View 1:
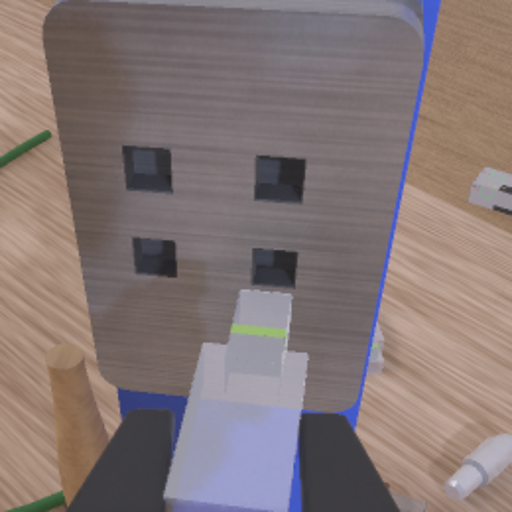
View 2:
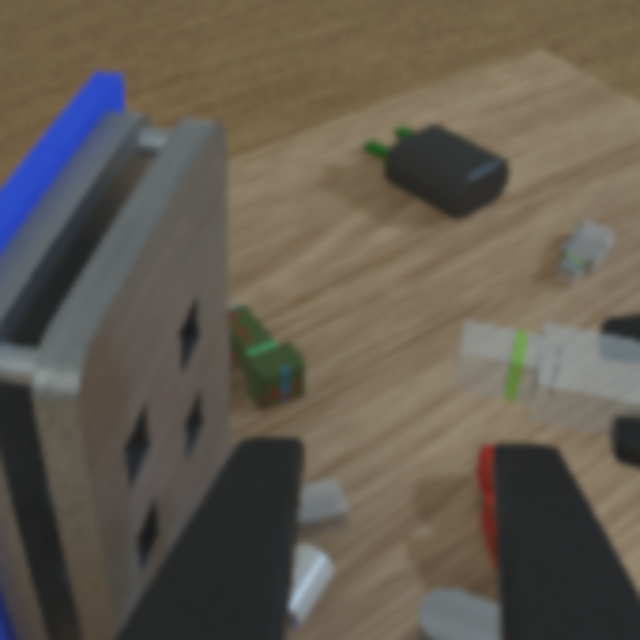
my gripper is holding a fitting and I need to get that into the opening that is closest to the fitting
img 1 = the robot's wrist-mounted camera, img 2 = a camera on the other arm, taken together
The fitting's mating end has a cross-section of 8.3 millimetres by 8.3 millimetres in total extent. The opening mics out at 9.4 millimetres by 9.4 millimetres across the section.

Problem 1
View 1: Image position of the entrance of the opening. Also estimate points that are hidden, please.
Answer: (279, 180)
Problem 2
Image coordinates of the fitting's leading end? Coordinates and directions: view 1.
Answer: (265, 310)
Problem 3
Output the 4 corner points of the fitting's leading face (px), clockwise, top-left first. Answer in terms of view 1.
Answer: (241, 289), (291, 293), (287, 331), (241, 327)
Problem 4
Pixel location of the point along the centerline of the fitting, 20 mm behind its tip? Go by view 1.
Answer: (248, 399)
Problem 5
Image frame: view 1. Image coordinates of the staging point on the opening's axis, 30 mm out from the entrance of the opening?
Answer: (261, 271)
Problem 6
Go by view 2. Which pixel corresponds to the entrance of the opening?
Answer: (189, 335)
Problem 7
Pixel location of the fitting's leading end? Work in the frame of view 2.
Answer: (458, 354)
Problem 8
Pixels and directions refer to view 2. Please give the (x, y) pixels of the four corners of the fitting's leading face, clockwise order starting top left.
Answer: (464, 321), (458, 356), (452, 387), (458, 351)
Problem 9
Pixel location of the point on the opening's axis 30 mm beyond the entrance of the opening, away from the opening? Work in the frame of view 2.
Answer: (362, 365)
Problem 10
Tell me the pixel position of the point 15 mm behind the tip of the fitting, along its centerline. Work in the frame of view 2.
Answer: (547, 372)
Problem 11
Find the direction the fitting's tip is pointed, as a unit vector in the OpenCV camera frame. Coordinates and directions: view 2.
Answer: [-0.98, -0.20, 0.07]
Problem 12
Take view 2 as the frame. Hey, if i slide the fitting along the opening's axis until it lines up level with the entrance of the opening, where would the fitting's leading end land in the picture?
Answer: (193, 308)
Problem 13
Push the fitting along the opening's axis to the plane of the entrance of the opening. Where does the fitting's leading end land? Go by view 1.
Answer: (293, 162)
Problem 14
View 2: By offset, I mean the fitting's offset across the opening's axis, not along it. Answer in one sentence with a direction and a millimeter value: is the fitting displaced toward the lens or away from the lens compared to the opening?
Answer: It is displaced 0.8 mm toward the lens.
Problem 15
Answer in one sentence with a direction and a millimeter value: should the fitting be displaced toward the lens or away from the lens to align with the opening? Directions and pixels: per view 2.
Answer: It should be displaced 0.8 mm away from the lens.
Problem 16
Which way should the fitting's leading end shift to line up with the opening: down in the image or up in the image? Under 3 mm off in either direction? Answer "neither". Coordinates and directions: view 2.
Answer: down
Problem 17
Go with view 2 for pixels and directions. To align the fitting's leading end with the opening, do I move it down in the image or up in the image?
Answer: down
